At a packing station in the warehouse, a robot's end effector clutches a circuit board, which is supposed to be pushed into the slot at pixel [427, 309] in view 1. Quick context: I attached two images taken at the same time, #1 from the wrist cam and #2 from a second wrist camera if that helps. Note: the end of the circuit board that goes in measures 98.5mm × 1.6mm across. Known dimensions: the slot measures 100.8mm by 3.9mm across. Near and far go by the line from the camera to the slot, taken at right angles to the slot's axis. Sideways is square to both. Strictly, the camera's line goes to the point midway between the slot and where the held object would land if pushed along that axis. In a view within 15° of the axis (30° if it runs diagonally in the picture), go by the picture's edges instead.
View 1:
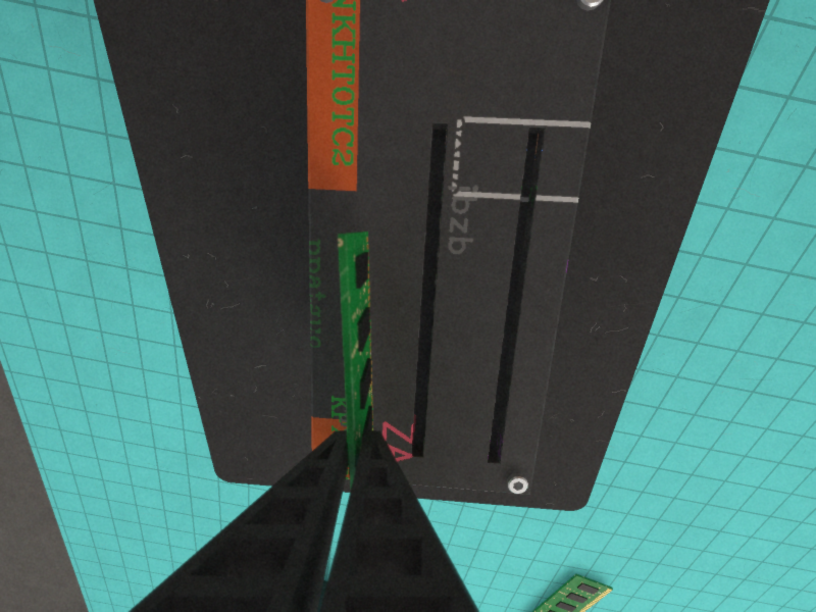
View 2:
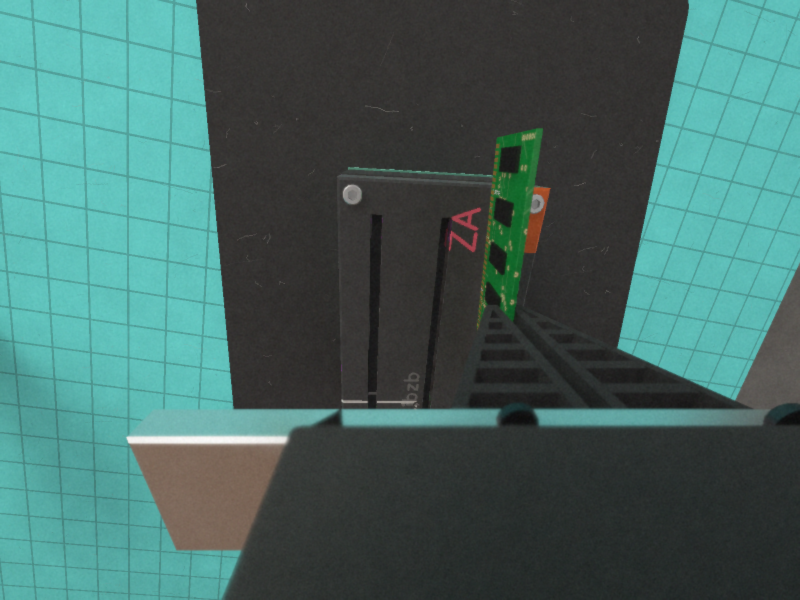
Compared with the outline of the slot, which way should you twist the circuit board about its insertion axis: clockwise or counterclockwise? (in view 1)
Twist it clockwise.
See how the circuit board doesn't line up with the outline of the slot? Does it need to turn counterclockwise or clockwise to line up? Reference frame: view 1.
clockwise
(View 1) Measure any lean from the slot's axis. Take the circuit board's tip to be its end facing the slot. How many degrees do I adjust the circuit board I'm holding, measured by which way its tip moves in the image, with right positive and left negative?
3°
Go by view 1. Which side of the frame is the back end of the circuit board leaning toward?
Right
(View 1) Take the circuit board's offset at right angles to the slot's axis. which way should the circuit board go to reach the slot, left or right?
right
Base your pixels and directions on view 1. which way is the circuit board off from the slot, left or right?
left
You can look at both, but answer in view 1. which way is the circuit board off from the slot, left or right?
left
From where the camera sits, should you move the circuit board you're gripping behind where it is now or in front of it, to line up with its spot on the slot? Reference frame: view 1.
In front
